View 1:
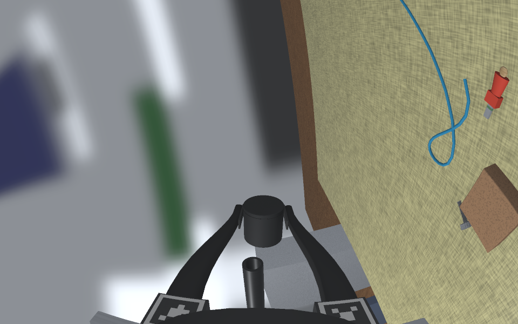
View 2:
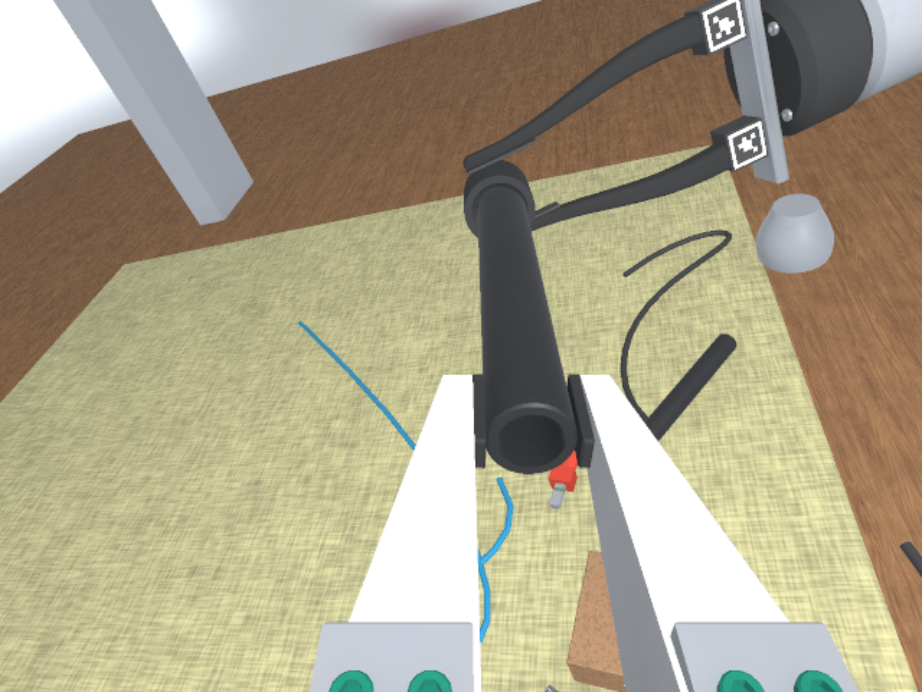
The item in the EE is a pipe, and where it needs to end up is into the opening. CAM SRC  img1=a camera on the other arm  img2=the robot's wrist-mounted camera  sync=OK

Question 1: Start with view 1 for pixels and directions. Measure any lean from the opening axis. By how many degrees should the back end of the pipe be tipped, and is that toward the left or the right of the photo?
2°, toward the left.
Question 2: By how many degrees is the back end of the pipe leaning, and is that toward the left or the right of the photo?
2°, toward the right.
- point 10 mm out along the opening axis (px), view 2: x=501, y=219
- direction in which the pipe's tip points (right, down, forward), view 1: [-0.03, -0.93, -0.36]
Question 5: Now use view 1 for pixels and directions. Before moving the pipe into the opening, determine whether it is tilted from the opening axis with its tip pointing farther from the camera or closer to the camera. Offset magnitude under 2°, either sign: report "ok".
ok
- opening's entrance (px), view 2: x=499, y=211
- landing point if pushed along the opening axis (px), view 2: x=497, y=190
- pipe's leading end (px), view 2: x=501, y=212
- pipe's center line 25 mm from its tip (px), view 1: x=254, y=283
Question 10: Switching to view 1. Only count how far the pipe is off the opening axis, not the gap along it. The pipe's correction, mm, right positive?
7.7 mm
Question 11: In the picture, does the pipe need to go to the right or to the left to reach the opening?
It needs to go to the right.
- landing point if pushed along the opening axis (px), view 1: x=252, y=237
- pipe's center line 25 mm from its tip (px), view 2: x=505, y=240
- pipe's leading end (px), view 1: x=252, y=264
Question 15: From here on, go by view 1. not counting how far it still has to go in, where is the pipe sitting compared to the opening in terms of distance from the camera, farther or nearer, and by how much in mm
nearer, 2.0 mm
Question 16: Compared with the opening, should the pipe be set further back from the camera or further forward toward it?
Further back
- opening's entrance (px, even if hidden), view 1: x=263, y=235
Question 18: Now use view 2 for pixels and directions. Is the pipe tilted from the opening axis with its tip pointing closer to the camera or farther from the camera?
closer
